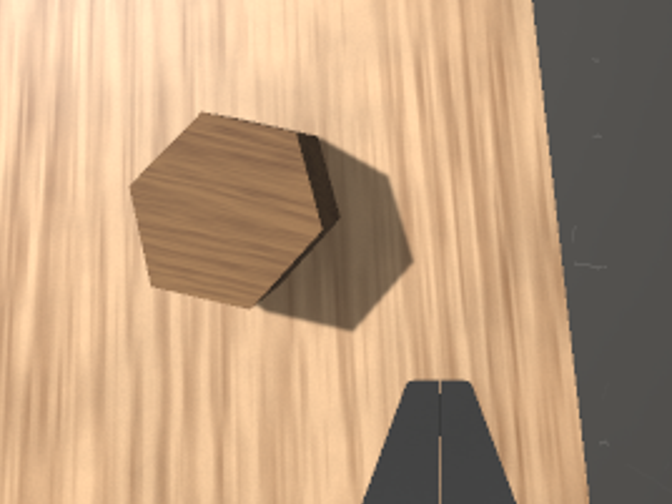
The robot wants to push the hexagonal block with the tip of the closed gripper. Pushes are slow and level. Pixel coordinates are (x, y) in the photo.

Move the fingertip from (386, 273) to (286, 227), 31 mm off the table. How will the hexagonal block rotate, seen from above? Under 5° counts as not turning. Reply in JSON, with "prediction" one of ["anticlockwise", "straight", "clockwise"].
{"prediction": "straight"}
